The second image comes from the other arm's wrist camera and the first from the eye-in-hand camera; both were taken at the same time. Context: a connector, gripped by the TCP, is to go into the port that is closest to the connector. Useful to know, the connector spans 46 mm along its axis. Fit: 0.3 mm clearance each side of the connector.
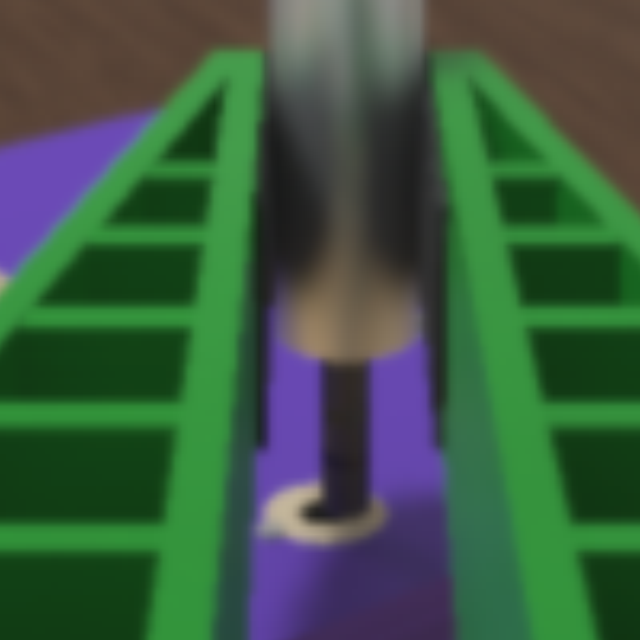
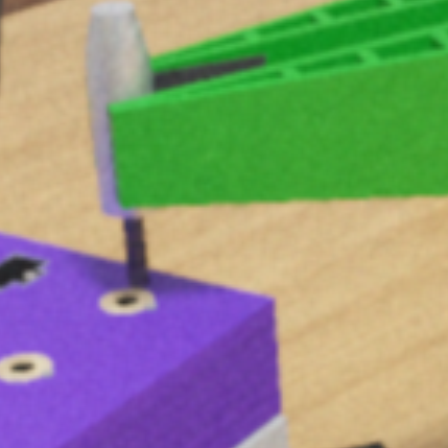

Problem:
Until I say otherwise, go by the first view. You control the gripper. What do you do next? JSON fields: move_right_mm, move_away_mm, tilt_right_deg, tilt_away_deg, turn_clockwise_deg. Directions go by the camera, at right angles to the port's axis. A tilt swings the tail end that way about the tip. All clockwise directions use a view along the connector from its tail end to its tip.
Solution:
{"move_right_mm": -1.4, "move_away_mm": 2.6, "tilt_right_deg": 0, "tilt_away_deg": 0, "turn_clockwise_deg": 0}
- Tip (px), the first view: [345, 513]
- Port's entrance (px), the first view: [325, 513]
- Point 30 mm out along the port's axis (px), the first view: [325, 115]
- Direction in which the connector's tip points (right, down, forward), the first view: [0.00, 0.95, 0.31]
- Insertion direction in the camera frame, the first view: [0.00, 0.95, 0.31]
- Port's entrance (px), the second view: [126, 301]
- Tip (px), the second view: [139, 287]
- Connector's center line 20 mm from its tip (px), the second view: [128, 169]
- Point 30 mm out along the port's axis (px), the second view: [108, 122]
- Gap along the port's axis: 1.4 mm
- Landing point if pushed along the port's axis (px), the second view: [140, 295]
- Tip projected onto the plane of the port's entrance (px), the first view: [345, 531]

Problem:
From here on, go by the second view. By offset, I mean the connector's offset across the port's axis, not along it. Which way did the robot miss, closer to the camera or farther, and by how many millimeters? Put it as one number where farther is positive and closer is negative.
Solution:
+1.9 mm
